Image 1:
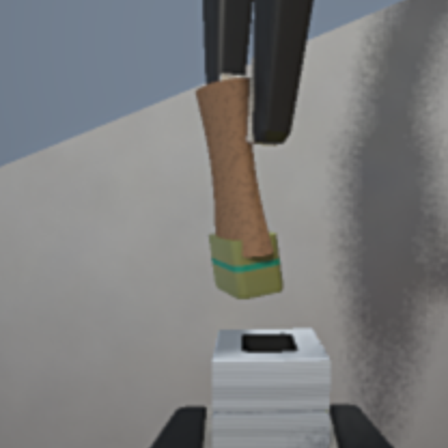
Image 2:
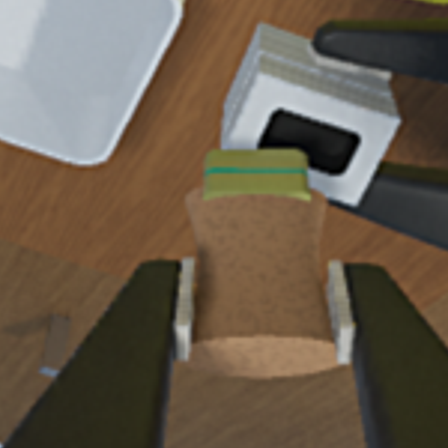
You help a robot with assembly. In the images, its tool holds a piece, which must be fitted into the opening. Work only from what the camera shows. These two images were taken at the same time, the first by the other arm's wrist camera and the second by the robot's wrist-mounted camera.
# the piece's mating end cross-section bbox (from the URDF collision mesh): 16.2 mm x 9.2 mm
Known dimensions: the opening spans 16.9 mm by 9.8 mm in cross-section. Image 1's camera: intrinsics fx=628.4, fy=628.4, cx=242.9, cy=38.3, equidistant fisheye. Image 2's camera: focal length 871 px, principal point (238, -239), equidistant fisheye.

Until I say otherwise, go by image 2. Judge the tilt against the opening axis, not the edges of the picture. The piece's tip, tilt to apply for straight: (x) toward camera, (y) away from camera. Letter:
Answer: y

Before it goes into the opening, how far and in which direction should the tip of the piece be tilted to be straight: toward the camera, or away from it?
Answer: 9° away from the camera

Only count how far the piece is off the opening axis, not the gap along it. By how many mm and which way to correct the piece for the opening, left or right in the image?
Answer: 9 mm right

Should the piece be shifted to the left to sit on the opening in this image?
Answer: No

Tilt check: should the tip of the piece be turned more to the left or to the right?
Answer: right

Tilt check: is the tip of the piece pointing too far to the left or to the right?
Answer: left

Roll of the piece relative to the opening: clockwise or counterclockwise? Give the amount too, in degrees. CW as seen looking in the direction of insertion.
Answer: counterclockwise, 20 degrees
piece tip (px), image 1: (248, 289)
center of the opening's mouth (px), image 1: (268, 342)
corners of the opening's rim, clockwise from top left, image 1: (241, 333), (292, 333), (299, 352), (240, 353)
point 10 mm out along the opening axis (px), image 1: (268, 289)
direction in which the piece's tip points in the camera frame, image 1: [0.13, 0.98, -0.18]
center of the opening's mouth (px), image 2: (309, 143)
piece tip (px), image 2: (255, 169)
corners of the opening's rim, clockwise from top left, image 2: (274, 104), (365, 134), (342, 179), (253, 150)
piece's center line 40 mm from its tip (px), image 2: (262, 357)
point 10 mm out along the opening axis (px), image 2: (312, 172)
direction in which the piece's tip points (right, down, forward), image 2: [-0.01, -0.21, 0.98]
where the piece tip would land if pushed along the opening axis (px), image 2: (255, 144)
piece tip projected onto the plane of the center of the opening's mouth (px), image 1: (248, 333)

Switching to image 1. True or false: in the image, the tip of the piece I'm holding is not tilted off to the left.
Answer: True

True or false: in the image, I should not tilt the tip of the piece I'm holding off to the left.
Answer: False

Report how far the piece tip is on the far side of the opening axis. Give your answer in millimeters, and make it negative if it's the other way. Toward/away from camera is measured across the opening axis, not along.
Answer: +8
